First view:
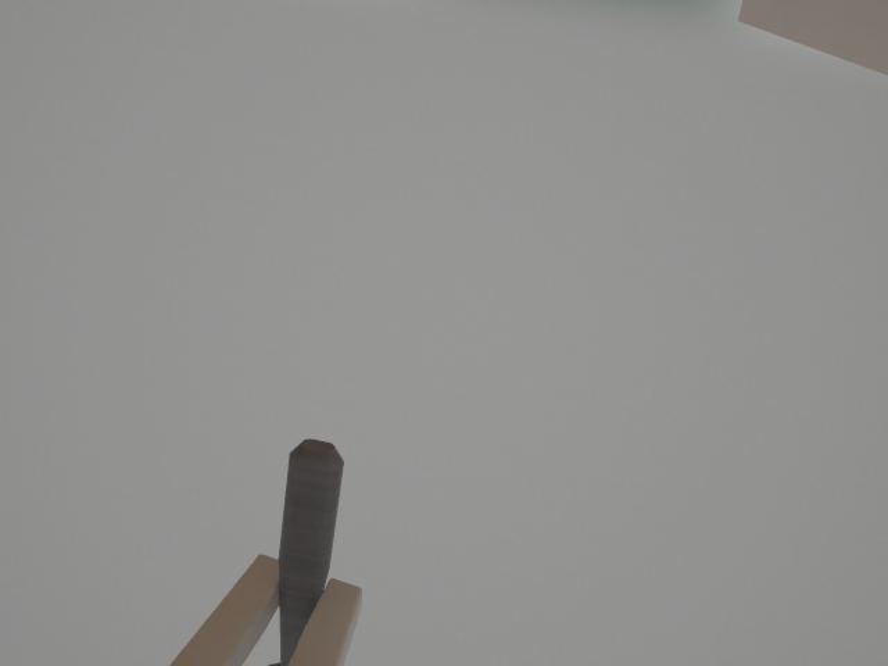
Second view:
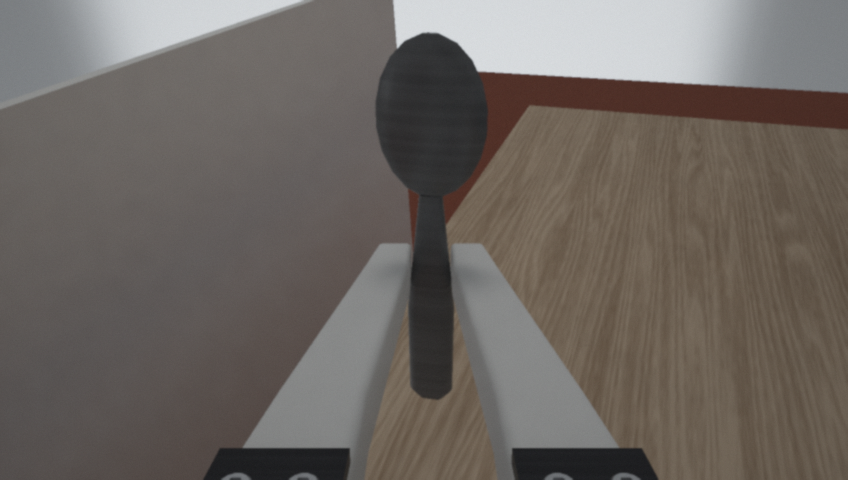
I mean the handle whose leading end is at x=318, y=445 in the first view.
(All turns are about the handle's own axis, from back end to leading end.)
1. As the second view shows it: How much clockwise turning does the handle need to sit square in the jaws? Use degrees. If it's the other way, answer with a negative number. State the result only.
-10
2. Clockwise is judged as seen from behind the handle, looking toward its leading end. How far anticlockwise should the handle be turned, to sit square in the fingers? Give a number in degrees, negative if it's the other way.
10
